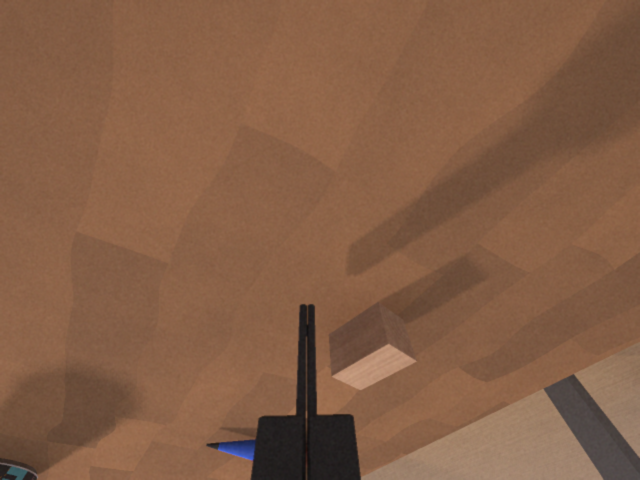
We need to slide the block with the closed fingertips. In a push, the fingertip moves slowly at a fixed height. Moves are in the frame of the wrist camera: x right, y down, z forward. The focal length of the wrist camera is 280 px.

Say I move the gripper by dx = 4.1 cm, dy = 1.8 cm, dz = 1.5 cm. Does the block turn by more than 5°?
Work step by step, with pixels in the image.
The push goes from (307, 316) to (388, 344).
In the image, it goes mostly right.
The center of mass is at (369, 346). Projected to the push's height, it's at (370, 351).
The push's line passes above the center of mass.
Pushing right, above the center of mass, turns it clockwise.
Answer: Yes
